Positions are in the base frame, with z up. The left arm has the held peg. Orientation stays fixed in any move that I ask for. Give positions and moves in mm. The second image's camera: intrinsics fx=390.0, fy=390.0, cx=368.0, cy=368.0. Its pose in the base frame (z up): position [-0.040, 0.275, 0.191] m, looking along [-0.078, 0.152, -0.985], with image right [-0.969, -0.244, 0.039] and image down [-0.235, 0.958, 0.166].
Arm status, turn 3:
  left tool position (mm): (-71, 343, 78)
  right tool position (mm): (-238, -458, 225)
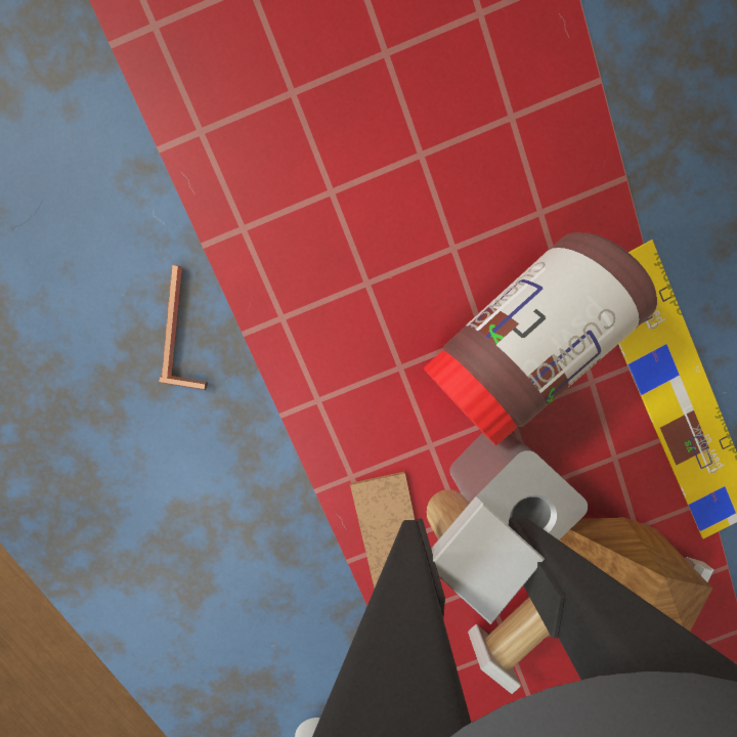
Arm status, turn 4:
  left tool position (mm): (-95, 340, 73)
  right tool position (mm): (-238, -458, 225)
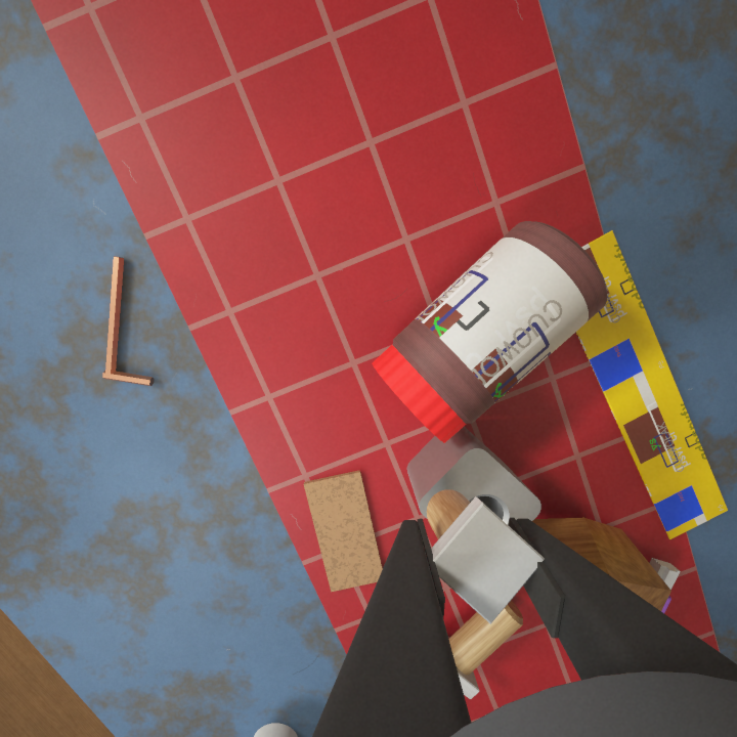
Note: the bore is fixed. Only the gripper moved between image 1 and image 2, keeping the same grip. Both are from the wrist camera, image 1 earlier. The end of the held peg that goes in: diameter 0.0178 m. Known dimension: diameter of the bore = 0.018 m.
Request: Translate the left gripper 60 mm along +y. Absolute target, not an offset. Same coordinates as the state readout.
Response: (-95, 400, 73)
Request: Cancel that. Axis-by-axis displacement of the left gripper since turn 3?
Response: (-24, -3, -5)
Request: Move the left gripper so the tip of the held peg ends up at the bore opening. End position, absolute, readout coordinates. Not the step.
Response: (-115, 344, 64)
